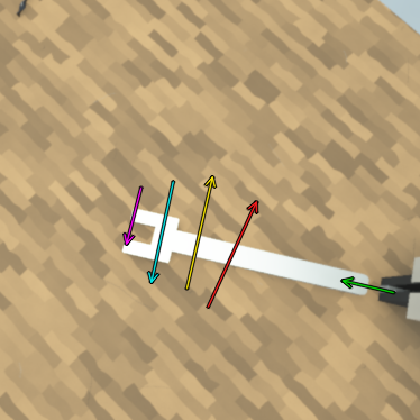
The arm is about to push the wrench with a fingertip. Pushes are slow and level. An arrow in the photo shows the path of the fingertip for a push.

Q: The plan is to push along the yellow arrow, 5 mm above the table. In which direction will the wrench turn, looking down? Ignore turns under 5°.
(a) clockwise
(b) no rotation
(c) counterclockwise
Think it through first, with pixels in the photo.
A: The push goes from (186, 288) to (212, 177).
In the photo, it goes mostly up.
The center of mass is at (235, 255).
The push's line passes left of the center of mass.
Pushing up, left of the center of mass, turns it clockwise.
Answer: a
